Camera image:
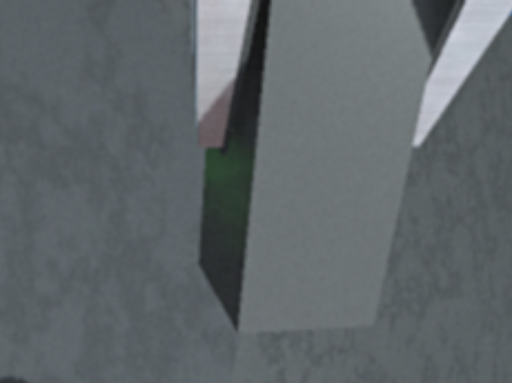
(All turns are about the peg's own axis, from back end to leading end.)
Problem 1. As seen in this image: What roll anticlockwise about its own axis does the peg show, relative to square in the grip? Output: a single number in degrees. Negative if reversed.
5
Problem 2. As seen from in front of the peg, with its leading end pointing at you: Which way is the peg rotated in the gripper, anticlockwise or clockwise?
Clockwise
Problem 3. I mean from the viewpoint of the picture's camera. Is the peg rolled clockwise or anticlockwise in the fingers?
Anticlockwise
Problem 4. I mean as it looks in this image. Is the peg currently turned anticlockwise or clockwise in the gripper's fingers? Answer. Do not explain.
Anticlockwise
